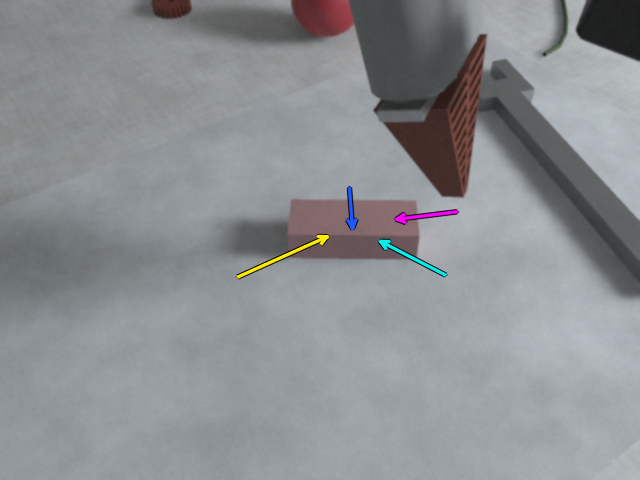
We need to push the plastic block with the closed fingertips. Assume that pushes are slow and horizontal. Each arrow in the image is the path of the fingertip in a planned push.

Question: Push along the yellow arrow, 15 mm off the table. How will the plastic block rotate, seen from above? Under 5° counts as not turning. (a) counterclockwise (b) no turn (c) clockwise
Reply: c
